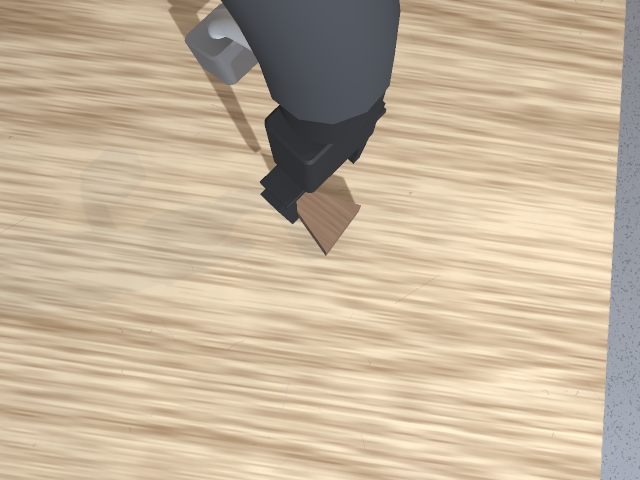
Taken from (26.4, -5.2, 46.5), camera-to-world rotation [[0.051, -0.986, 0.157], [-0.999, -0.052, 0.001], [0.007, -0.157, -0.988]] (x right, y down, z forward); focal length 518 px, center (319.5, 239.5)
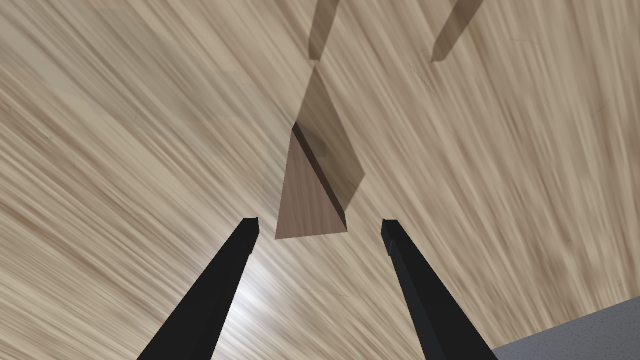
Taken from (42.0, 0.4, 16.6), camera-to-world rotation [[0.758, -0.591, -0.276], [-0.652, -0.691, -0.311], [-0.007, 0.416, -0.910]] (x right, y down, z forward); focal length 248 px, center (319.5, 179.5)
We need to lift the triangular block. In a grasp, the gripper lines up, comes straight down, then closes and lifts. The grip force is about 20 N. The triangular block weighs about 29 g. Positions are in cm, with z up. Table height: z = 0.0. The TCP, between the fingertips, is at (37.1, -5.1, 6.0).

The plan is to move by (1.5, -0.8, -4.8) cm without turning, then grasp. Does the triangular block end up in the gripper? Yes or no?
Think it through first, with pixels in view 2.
Open fingertips: (298, 179) and (390, 180)
Their height above the table: 1.2 cm
Way in: a finger hits the triangular block at (295, 193).
Answer: No

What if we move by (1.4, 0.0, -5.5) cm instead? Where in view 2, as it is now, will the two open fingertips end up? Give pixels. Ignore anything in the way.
(290, 168) and (380, 169)

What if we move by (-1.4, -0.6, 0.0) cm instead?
(249, 246) and (366, 247)

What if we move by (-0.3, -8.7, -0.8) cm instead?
(355, 304) and (451, 305)
